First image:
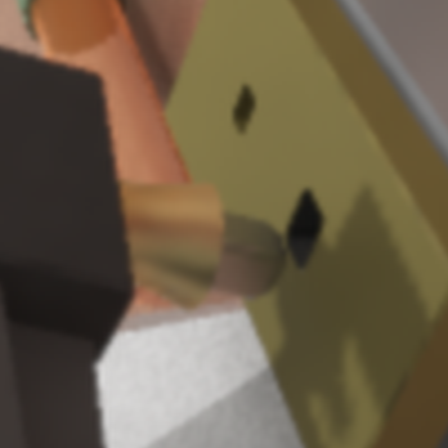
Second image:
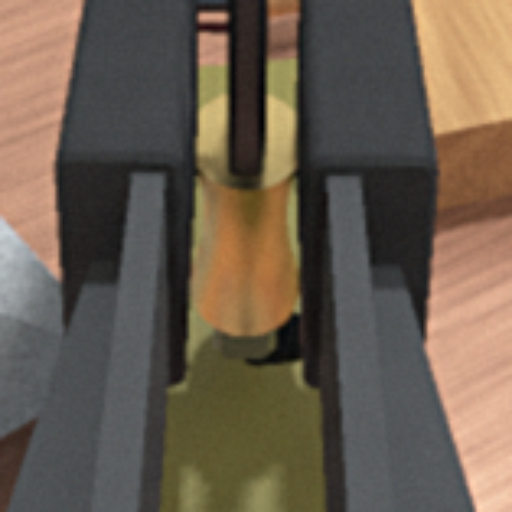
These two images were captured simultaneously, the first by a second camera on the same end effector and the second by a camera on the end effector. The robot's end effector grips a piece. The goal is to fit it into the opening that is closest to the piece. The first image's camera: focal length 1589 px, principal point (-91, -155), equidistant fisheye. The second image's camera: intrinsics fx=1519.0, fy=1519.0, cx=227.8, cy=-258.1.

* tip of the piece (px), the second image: (244, 340)
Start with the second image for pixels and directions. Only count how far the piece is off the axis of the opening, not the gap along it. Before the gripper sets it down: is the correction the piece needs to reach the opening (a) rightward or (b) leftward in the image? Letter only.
a
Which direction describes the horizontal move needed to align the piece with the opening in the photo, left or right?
Right
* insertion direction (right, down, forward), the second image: [0.05, 0.86, 0.50]
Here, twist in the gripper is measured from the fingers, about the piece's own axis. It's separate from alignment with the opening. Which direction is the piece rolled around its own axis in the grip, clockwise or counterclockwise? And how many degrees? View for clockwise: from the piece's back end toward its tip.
0°
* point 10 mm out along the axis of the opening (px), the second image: (269, 268)
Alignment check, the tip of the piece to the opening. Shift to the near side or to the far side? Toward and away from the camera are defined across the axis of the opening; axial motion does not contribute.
far side
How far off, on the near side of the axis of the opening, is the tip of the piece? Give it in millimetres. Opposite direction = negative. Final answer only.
+2.2
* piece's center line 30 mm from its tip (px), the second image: (247, 92)
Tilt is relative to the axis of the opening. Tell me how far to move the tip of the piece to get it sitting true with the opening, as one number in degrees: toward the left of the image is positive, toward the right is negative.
-3°
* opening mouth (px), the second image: (272, 337)
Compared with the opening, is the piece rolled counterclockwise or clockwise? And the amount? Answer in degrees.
clockwise, 4°
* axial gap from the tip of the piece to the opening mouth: 2.6 mm
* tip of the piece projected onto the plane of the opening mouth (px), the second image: (245, 358)
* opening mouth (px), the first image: (304, 228)
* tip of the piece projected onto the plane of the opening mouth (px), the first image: (299, 267)
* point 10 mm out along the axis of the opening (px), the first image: (205, 215)
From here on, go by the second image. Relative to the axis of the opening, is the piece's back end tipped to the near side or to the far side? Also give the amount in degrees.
far side, 5°
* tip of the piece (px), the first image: (274, 264)
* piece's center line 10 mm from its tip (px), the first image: (173, 240)
